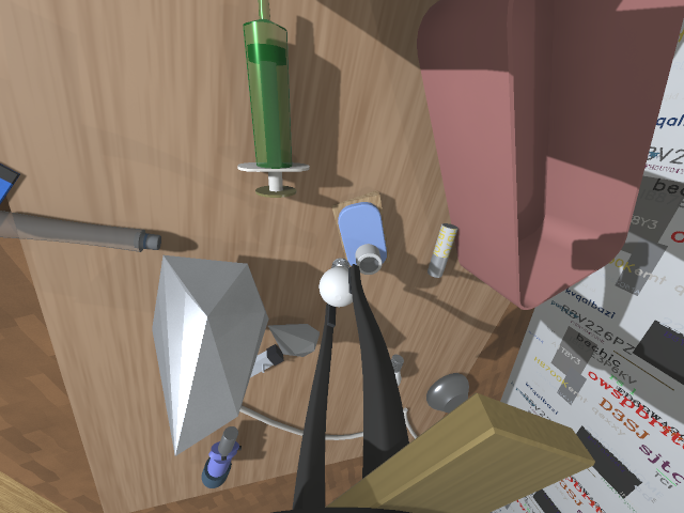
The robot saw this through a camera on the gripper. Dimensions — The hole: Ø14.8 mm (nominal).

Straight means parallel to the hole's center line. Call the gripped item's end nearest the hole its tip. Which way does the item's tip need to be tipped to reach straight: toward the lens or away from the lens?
Toward the lens, by 9°.
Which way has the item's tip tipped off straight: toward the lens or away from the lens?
Away from the lens, by 9°.
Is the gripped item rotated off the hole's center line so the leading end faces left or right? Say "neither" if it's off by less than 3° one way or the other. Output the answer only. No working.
neither
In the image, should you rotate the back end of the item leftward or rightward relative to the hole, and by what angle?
Rightward, 2°
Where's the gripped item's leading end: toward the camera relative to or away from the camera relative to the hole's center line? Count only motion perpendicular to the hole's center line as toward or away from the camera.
toward
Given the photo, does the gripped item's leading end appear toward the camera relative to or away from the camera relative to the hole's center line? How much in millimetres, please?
toward, 7 mm
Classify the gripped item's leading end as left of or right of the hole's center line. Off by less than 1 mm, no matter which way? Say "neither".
left
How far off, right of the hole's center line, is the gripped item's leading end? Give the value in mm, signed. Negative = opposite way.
-21
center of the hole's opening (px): (369, 264)
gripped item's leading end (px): (341, 266)
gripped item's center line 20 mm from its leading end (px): (339, 279)
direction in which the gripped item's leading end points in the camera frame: [0.04, -0.41, 0.91]
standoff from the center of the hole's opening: 7 mm
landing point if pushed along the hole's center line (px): (340, 260)
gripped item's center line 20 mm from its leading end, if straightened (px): (341, 282)
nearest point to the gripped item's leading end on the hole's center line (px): (370, 270)
